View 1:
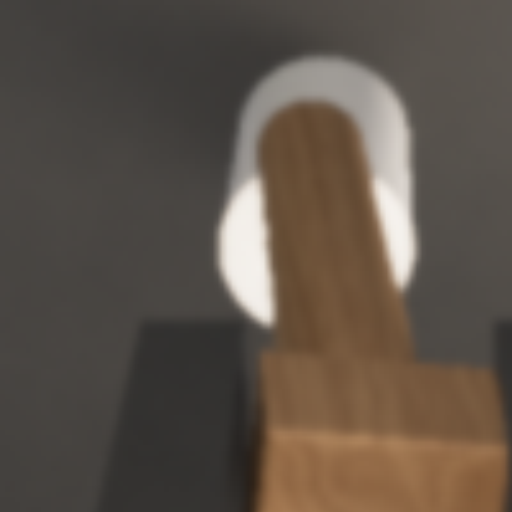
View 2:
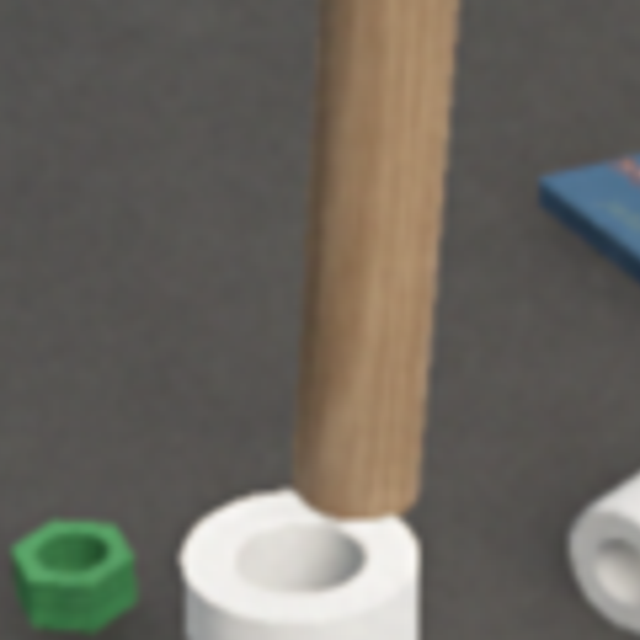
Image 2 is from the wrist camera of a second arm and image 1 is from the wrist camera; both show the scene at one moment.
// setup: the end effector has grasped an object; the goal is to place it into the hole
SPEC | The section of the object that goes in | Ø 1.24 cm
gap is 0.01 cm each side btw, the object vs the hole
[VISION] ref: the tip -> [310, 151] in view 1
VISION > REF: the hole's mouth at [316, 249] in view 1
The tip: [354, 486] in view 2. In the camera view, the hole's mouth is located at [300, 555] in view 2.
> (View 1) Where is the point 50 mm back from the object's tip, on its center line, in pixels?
[340, 330]
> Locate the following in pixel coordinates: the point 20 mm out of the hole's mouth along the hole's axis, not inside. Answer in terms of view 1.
[312, 317]
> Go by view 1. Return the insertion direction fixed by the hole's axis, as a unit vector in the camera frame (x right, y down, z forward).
[0.00, -0.38, 0.92]
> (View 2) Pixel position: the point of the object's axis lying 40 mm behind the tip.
[379, 123]
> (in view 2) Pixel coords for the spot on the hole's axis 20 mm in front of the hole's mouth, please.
[295, 371]
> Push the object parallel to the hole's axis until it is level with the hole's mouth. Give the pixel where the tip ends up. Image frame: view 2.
[354, 492]
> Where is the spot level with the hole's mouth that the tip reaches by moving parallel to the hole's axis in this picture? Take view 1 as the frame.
[310, 149]
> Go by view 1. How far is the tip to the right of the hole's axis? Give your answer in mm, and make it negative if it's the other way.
-1.4
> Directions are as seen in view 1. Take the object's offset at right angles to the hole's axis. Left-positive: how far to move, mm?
-1.4 mm
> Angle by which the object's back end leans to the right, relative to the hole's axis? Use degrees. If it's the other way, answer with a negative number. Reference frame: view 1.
5
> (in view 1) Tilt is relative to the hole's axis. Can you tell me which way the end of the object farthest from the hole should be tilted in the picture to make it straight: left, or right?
Left
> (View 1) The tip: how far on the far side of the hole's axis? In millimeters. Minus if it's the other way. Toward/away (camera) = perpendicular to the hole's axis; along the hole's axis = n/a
-12.1
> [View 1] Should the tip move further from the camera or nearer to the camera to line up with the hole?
Further
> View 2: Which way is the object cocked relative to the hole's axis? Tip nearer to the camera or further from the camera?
Further
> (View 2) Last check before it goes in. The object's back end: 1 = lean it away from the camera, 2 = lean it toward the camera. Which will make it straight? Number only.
1
